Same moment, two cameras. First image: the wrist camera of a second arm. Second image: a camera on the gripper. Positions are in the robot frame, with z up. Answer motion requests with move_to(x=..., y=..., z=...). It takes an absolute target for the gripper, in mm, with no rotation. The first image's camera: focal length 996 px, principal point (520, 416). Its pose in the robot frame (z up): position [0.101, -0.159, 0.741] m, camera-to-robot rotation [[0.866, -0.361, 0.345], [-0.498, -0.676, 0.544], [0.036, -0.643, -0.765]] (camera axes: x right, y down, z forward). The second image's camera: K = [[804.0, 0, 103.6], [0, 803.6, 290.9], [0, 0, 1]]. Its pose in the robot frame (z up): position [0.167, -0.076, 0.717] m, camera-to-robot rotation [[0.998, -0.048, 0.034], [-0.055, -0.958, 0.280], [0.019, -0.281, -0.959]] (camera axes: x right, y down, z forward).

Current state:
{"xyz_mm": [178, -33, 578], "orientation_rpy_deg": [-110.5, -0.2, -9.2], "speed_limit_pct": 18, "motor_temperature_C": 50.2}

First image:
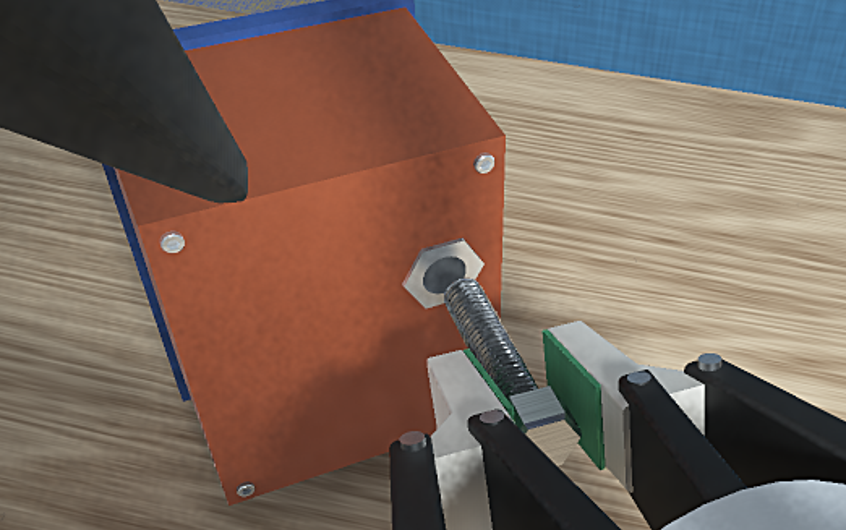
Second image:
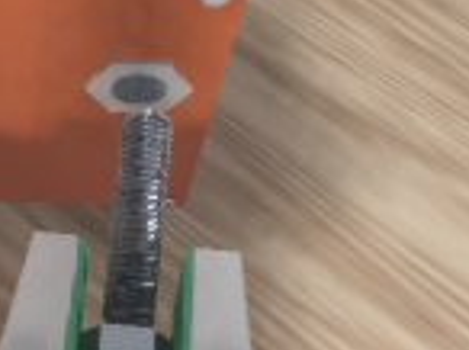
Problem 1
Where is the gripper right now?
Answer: [178, -33, 578]
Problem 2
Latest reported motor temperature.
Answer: 50.2 C
